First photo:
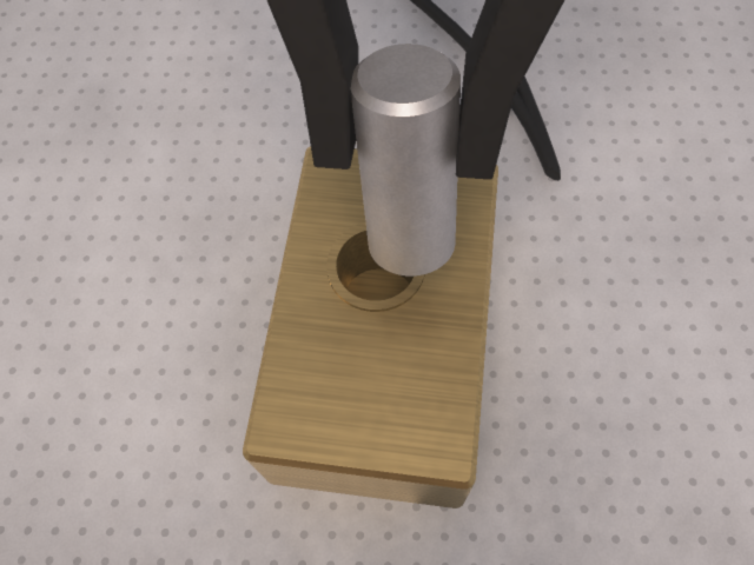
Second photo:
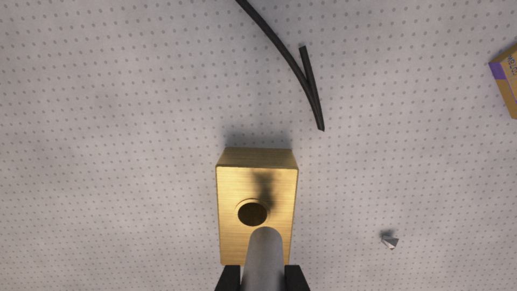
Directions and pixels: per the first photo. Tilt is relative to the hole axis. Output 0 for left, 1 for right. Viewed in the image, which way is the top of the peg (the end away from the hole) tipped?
0
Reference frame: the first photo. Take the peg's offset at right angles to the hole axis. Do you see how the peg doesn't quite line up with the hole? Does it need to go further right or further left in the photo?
It needs to go further left.
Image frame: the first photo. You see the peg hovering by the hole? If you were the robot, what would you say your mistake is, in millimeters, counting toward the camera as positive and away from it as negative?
+6.0 mm
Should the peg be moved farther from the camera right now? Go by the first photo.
Yes
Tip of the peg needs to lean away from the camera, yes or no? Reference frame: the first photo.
Yes
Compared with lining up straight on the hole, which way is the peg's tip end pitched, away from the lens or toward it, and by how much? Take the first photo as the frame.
Toward the lens, 12°
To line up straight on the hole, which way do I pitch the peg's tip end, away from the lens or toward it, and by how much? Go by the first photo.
Away from the lens, 12°
